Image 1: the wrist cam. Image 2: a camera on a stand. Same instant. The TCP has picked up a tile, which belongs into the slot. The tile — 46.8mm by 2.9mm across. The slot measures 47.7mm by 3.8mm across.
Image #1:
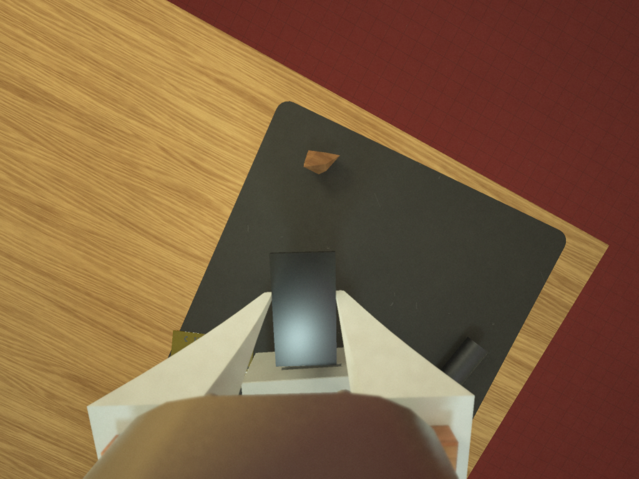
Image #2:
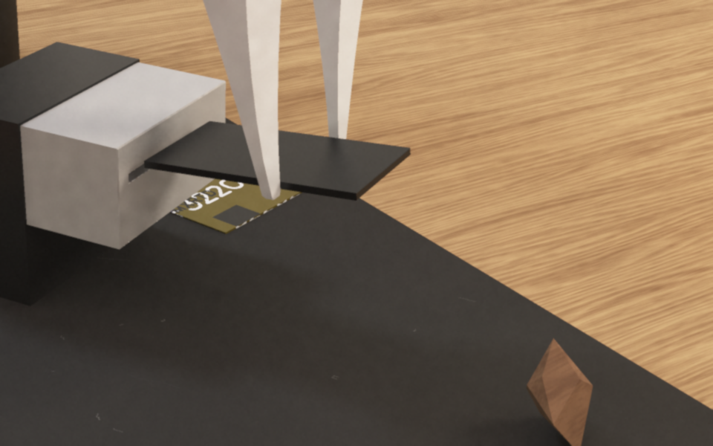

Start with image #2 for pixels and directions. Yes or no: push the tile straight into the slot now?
No. Swing the tile's rear end 4 degrees toward the bottom of the picture and 5 degrees to the far side, pivoting on its leading end. Move the tile 6.3 mm toward the bottom of the picture and 0.9 mm to the near side. Then guide it straight in.

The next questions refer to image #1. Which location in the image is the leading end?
(306, 364)

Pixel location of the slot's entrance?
(311, 366)

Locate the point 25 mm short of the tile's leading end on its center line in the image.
(305, 335)

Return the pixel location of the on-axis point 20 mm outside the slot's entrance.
(310, 342)

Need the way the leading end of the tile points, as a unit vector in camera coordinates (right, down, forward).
[0.02, 0.99, 0.17]

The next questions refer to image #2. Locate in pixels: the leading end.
(177, 143)

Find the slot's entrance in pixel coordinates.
(162, 156)

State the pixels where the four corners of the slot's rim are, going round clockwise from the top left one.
(128, 174), (192, 131), (192, 140), (129, 183)

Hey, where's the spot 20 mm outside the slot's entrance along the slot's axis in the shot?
(206, 167)

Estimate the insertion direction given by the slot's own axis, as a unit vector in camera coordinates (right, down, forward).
[-0.91, -0.22, 0.34]

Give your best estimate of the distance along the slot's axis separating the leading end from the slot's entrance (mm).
5.0

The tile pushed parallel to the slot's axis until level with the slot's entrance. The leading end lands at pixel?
(166, 141)

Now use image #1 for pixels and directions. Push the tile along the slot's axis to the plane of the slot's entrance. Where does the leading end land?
(306, 370)

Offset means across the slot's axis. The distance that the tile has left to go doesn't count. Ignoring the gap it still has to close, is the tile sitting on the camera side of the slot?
Yes

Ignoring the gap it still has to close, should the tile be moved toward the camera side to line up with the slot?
No
